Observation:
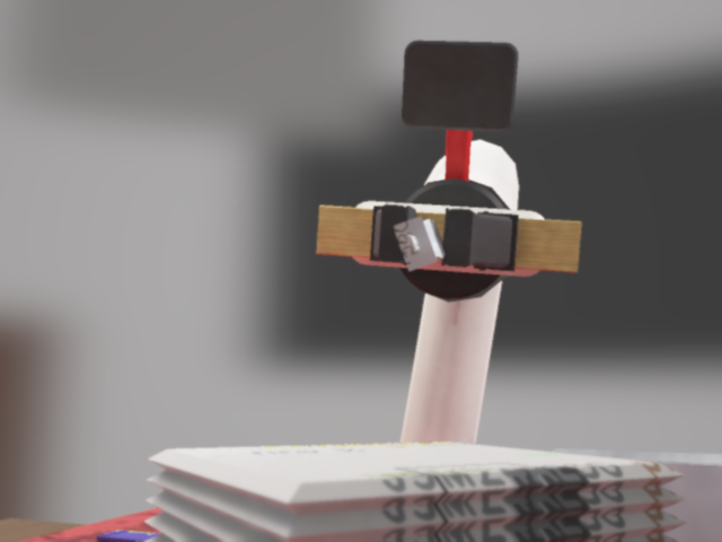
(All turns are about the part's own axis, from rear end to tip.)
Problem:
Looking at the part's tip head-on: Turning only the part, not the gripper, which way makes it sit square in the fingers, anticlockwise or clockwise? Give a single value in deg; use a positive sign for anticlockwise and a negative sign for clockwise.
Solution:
-24
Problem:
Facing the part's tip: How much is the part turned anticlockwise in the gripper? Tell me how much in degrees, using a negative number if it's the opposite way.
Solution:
24
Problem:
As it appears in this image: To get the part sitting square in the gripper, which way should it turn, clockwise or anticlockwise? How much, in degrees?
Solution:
24 degrees clockwise
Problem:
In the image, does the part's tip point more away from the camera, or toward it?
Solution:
toward
